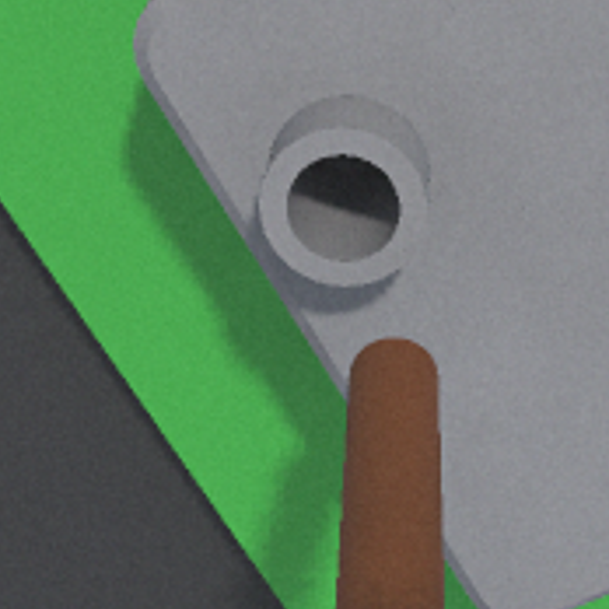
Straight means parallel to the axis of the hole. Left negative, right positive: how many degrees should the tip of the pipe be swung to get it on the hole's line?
2°
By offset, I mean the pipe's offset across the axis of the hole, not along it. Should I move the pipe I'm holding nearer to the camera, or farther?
I should move it nearer.
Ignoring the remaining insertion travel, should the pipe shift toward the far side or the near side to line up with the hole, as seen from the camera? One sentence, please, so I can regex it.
It should shift toward the near side.
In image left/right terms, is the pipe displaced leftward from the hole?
No
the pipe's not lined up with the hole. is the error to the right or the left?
to the right
